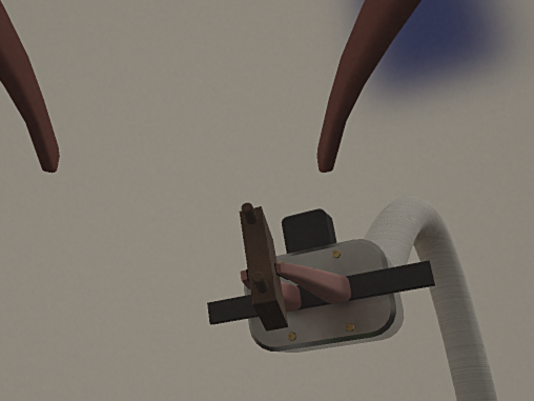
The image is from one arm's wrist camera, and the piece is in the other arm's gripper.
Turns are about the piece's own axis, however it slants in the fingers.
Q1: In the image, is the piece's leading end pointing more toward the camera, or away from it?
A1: Toward
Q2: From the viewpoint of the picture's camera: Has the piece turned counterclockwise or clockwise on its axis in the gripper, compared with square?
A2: Counterclockwise
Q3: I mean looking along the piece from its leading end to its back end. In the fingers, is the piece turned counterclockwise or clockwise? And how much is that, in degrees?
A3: Counterclockwise, 5°
